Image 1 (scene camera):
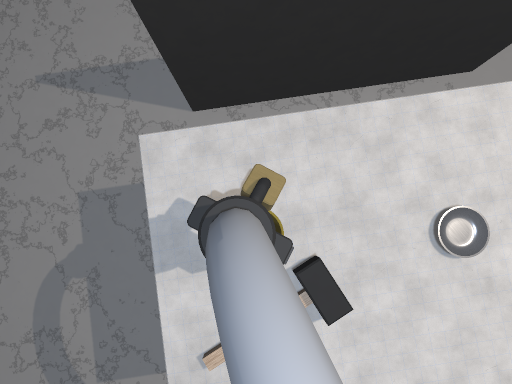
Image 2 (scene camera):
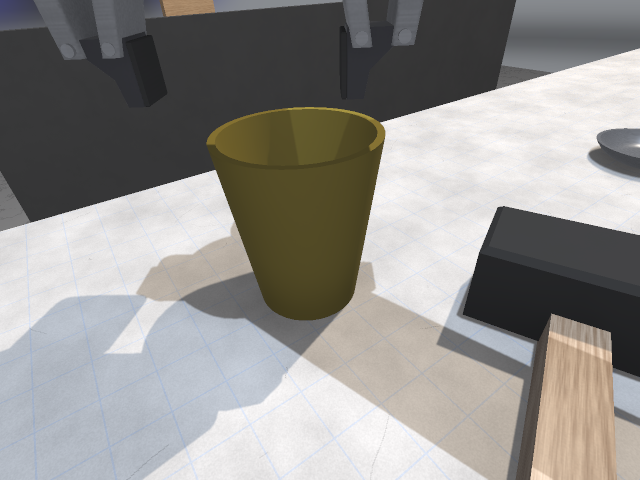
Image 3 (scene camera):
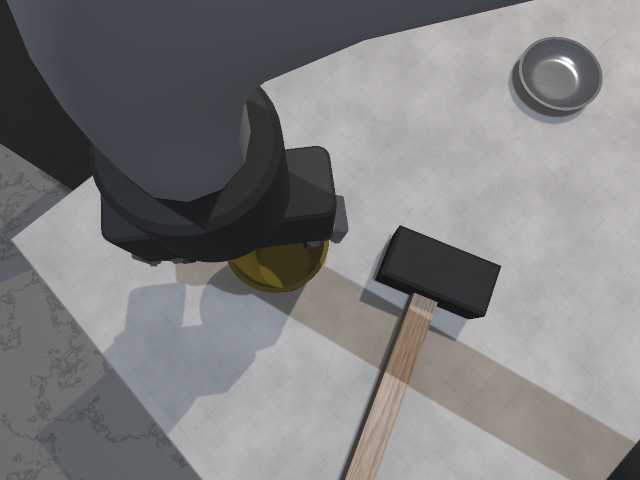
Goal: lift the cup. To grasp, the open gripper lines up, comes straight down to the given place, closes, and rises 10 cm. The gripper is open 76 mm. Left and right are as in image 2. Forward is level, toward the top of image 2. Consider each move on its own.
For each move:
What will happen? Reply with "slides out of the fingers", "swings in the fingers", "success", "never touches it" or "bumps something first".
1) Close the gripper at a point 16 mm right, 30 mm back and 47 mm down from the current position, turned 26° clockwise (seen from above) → bumps something first
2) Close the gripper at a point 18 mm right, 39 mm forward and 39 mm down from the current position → slides out of the fingers
